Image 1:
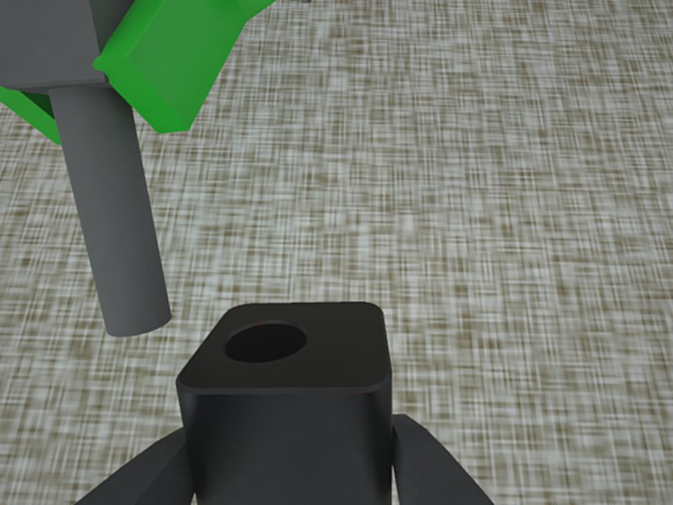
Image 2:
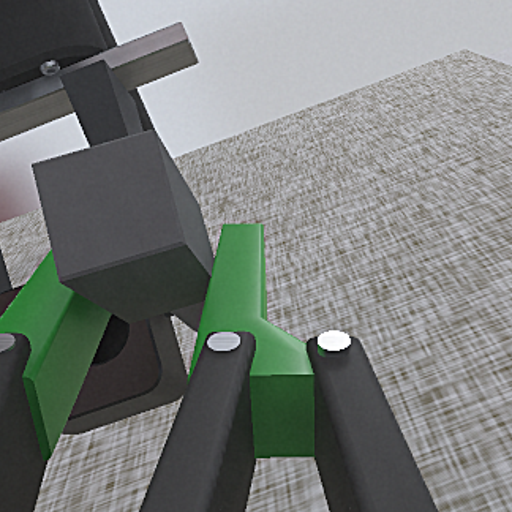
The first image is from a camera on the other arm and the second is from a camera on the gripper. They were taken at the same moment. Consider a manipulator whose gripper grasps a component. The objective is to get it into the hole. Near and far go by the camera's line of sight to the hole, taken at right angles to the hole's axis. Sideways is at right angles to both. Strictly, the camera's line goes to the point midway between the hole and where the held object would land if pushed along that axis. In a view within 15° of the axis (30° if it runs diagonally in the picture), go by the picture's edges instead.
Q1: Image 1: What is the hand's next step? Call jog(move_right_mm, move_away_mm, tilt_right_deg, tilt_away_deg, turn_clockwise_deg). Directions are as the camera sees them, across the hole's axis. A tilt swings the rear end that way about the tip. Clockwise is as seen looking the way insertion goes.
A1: jog(23.8, -15.8, 1, -1, 0)

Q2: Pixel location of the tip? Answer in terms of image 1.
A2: (140, 322)

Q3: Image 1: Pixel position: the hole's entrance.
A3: (266, 338)

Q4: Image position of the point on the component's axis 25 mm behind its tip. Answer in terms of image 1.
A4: (115, 207)

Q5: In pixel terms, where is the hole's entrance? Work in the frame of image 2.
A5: (93, 330)

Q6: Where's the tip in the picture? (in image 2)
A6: (208, 308)

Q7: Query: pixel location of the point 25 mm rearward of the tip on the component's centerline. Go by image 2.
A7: (188, 287)

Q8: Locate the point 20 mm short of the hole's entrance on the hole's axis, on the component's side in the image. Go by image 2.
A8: (63, 316)

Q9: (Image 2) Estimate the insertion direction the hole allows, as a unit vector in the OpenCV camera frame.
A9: [0.02, 0.22, 0.97]

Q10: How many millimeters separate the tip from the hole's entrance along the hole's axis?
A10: 1.8 mm

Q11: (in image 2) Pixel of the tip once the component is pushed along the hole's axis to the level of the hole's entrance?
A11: (209, 309)

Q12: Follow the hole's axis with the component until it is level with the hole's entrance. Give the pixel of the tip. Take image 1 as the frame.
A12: (141, 330)

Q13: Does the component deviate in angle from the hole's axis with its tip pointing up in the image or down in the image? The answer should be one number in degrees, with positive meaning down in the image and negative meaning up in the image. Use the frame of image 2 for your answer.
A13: 0

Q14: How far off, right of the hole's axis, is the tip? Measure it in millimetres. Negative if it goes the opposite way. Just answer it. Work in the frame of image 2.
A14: 28.1
